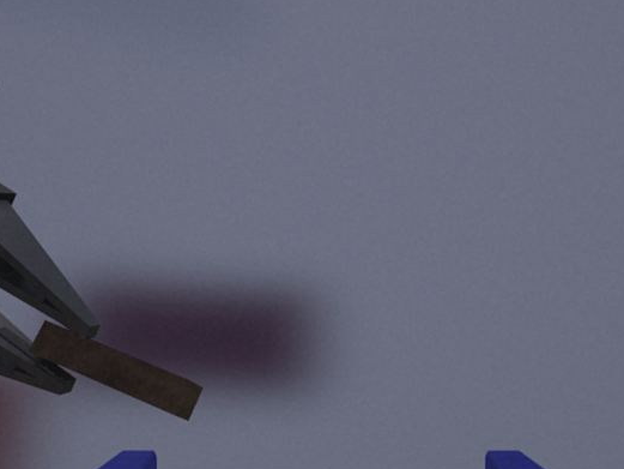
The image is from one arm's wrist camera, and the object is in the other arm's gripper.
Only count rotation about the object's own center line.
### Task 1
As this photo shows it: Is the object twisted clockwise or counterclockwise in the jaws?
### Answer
Clockwise
